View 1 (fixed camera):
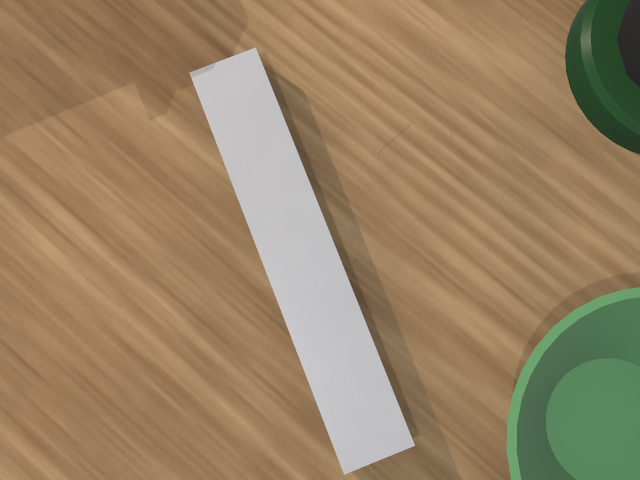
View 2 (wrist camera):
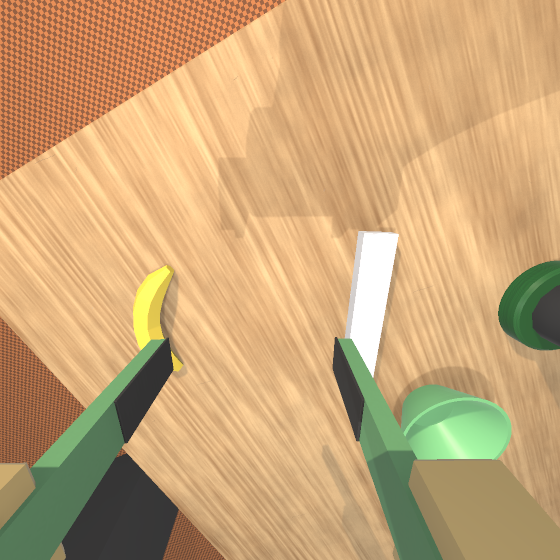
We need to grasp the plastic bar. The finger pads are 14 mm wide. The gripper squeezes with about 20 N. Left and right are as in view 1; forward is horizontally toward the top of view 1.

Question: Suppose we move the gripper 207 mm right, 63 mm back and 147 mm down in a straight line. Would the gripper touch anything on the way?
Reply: Yes.
